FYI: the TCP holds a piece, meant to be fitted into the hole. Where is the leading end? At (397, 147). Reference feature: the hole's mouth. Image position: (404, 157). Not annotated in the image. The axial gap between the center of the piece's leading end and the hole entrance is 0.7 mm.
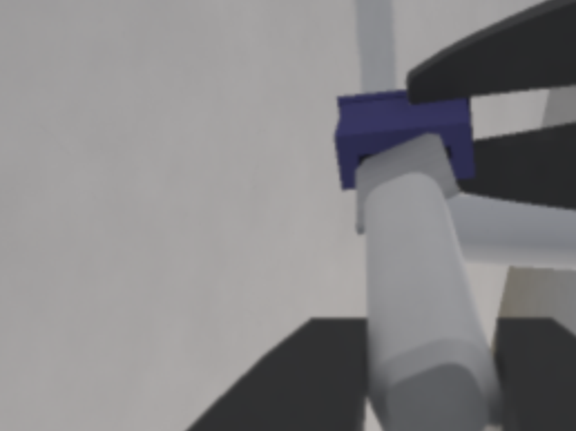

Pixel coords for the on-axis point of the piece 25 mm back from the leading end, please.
(401, 175)
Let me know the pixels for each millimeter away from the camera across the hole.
4.2
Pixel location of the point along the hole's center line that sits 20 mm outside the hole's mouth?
(404, 183)
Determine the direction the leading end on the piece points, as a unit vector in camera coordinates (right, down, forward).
[-0.05, -0.42, 0.90]
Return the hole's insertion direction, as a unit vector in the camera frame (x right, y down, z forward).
[0.00, -0.47, 0.88]
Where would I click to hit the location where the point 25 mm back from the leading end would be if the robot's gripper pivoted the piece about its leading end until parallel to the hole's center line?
(395, 180)
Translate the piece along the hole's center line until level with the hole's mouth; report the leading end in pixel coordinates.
(397, 146)
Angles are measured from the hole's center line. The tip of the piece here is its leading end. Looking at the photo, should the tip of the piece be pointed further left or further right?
It should be pointed further right.
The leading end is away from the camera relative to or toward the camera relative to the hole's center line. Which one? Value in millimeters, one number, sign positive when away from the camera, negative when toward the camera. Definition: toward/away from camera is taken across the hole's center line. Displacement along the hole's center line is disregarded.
-2.3
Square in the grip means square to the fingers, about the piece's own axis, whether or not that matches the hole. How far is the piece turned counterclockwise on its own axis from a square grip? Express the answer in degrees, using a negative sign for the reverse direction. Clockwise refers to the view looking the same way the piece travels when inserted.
22.5
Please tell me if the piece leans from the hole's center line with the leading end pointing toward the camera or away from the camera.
Away
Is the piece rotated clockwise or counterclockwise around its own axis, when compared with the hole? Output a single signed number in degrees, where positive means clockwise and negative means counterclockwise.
-16.1
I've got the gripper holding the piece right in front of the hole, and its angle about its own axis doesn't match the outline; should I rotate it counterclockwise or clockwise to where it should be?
Rotate it 16.1° clockwise.
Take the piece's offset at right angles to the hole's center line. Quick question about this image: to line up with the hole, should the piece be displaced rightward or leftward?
It should be displaced rightward.
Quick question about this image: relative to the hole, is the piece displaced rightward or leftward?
It's displaced leftward.
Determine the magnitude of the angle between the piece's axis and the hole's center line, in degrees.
4.0°
